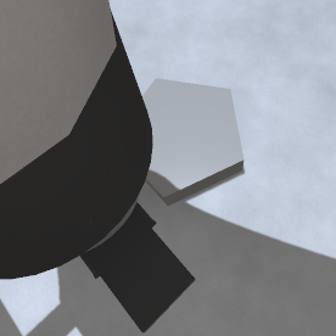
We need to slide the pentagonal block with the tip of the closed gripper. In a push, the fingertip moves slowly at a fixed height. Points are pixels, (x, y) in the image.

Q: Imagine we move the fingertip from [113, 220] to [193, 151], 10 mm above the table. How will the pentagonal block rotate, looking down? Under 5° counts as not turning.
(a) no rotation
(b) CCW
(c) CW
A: b
